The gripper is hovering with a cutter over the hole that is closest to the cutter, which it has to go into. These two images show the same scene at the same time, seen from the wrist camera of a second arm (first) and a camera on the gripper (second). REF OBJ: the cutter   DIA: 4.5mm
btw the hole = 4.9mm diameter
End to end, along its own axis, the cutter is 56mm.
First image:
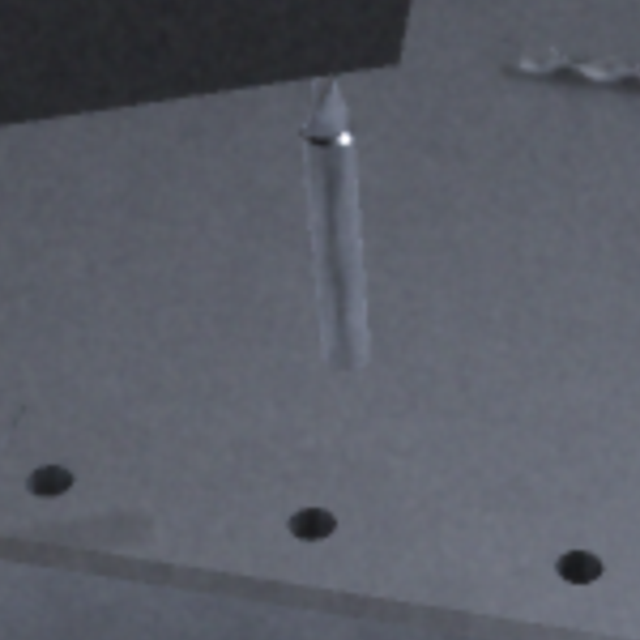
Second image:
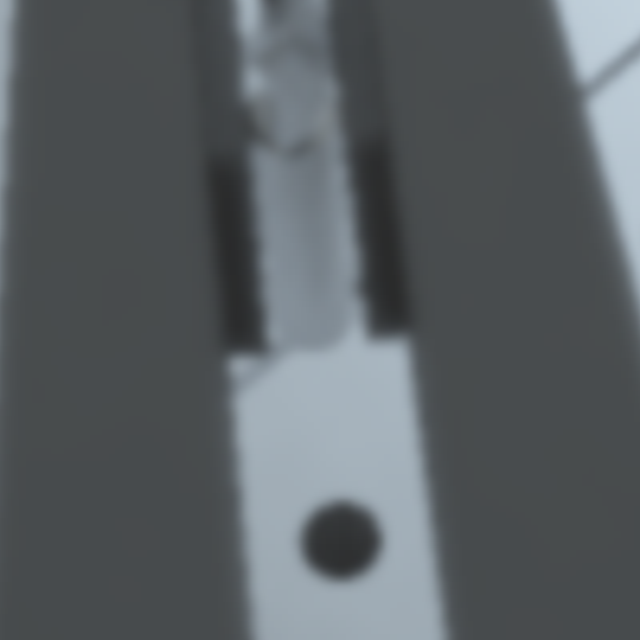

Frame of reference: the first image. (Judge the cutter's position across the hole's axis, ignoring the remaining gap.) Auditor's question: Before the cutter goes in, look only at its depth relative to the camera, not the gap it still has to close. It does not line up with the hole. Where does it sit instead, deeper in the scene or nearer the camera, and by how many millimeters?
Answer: Deeper in the scene, 3.7 mm
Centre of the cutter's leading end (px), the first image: (346, 360)
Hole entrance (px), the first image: (312, 524)
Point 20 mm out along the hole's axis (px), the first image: (295, 369)
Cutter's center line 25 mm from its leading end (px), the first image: (327, 128)
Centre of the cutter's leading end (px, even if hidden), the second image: (313, 317)
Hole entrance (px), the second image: (341, 540)
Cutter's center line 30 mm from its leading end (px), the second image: (286, 63)
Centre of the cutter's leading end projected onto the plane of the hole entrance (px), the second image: (326, 439)
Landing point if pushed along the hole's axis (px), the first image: (357, 495)
